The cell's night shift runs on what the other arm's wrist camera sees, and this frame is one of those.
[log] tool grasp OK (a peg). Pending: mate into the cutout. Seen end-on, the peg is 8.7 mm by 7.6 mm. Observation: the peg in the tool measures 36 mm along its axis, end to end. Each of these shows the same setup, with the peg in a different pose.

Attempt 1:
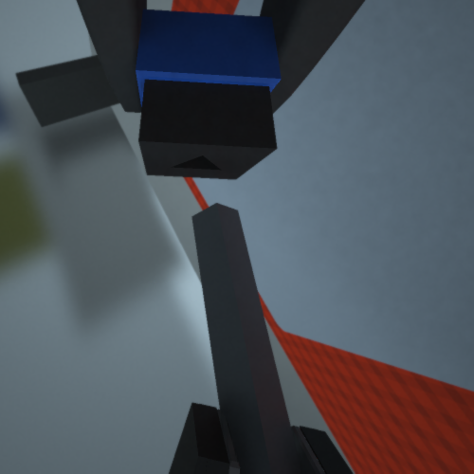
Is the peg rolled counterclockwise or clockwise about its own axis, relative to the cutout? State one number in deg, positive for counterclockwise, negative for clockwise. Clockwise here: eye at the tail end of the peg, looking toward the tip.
8

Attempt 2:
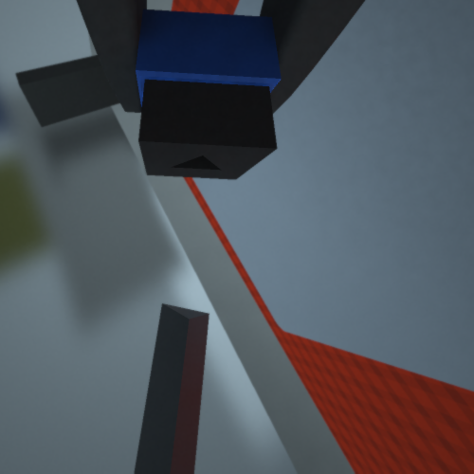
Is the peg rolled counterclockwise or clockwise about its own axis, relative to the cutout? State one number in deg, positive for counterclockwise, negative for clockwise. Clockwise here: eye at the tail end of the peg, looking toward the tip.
1

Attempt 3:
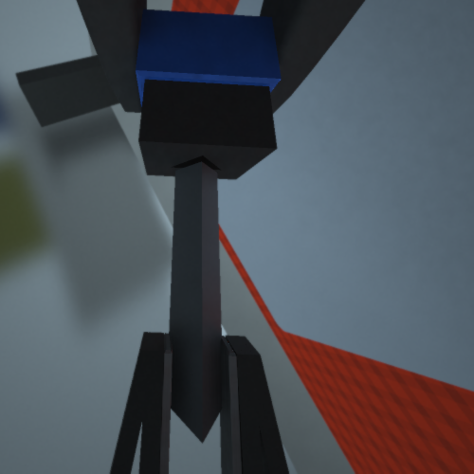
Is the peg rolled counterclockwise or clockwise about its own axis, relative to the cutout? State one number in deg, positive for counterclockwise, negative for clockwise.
0

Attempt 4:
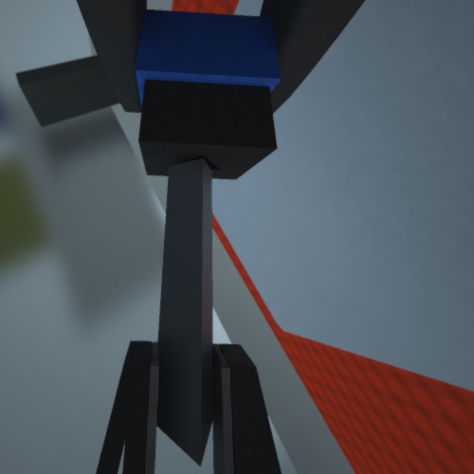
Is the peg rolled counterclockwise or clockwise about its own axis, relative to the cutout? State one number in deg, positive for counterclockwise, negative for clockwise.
-10

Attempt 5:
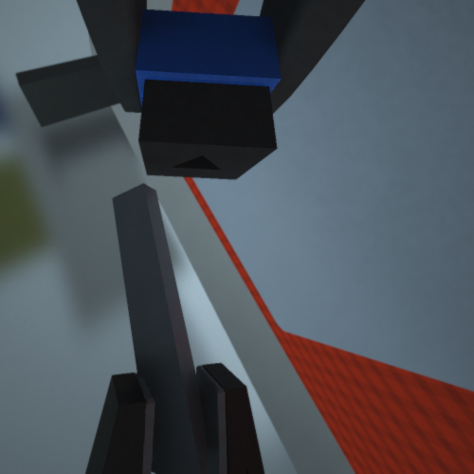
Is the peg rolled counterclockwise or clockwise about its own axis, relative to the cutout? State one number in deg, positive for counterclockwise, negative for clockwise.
-17

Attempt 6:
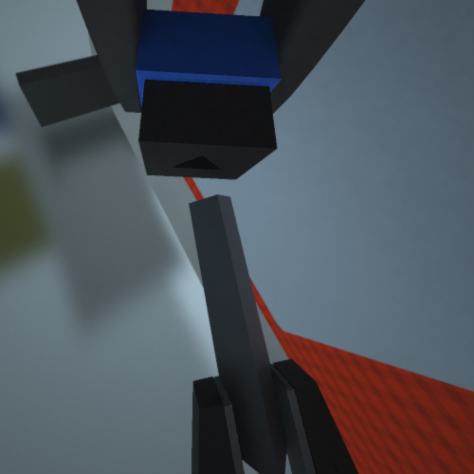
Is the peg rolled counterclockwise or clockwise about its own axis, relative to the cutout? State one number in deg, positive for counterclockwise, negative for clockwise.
0

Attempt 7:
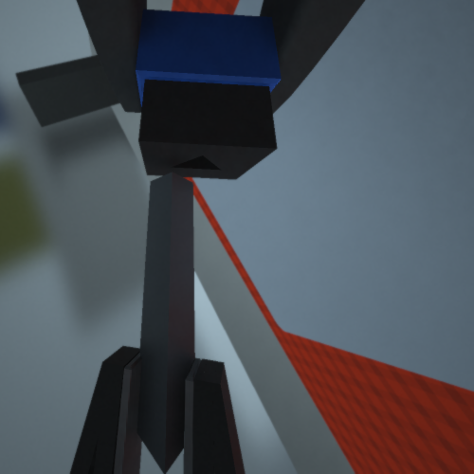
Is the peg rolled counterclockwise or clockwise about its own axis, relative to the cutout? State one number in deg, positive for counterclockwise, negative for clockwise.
1

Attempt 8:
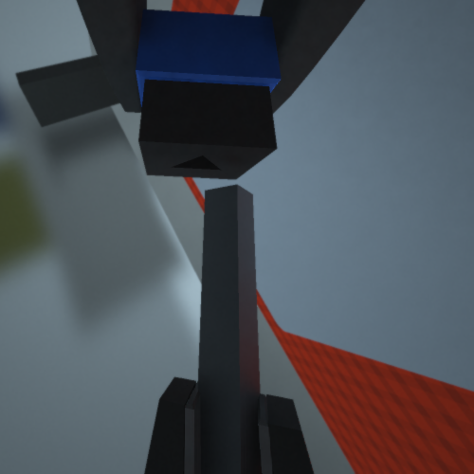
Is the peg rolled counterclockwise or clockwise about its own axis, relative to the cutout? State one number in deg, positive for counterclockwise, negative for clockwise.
4
